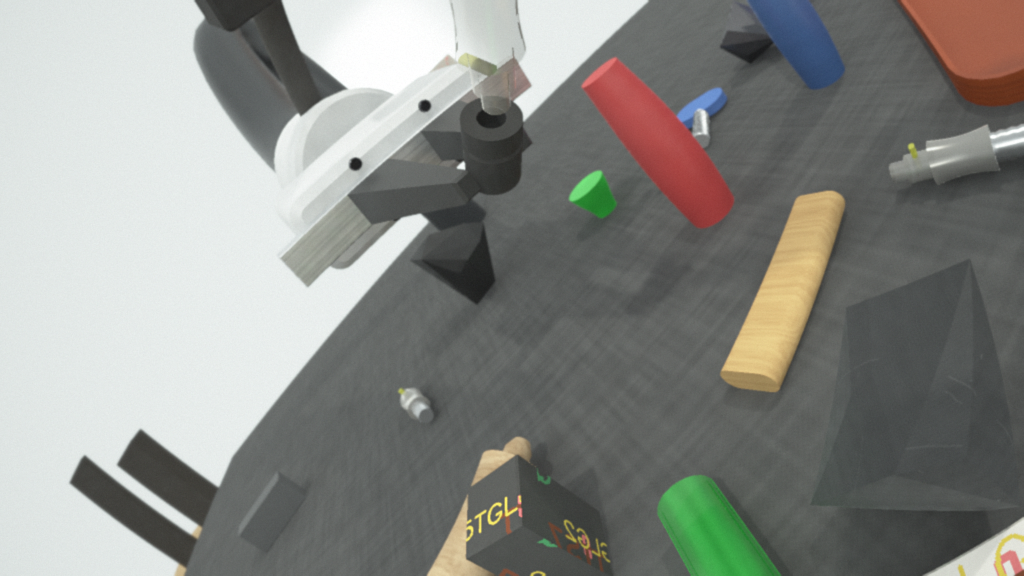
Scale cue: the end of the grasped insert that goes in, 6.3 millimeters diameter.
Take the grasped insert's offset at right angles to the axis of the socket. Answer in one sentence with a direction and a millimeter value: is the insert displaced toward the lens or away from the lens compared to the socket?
It is displaced 5 mm toward the lens.
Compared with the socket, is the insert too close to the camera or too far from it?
Too close
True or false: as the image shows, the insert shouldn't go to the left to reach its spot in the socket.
False
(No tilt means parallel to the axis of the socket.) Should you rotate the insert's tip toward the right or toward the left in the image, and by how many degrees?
Toward the left, 4°
